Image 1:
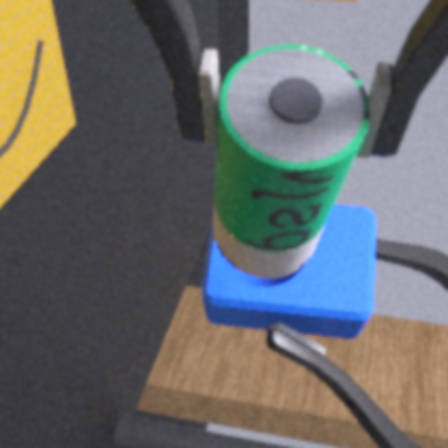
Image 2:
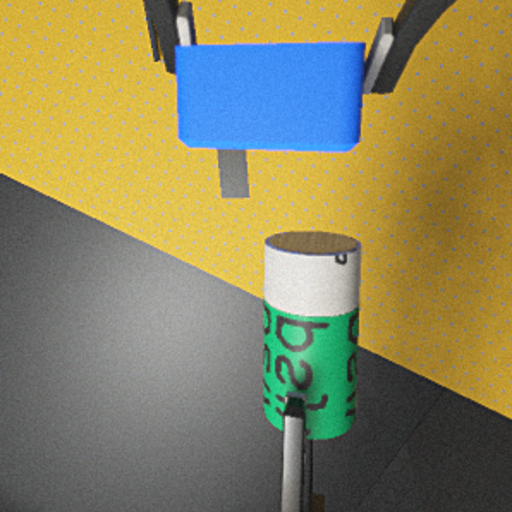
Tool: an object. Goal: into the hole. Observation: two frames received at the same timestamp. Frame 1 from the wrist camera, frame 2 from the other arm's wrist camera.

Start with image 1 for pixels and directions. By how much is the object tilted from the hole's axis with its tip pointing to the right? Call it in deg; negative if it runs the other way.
-5

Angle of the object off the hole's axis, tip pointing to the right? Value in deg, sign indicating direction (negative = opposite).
-5

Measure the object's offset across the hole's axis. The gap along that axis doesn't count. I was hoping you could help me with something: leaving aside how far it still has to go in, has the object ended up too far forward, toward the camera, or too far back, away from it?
forward
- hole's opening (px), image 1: (264, 246)
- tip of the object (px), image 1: (265, 230)
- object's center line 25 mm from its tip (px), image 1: (277, 178)
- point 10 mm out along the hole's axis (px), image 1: (265, 231)
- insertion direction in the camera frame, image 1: [0.04, 0.39, 0.92]
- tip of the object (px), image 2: (312, 241)
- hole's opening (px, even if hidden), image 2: (278, 132)
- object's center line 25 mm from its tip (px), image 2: (310, 327)
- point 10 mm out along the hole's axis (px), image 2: (277, 169)
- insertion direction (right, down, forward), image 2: [-0.01, -0.97, -0.23]
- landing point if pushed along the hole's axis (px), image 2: (316, 133)
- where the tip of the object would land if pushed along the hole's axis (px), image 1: (262, 276)
